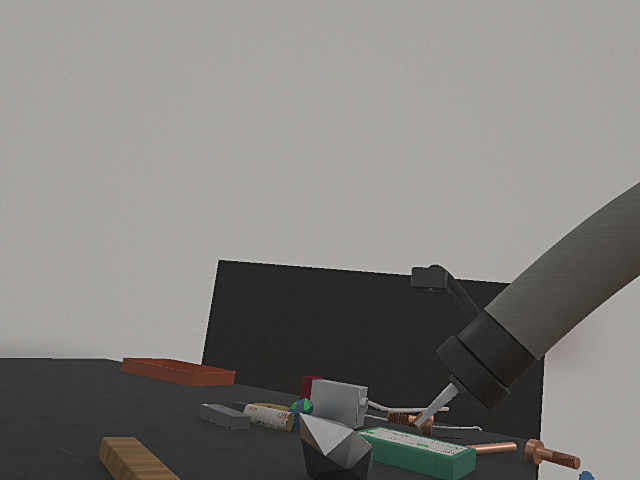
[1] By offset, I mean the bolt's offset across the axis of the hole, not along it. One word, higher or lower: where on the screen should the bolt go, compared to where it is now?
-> higher

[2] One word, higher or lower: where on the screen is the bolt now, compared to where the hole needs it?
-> lower
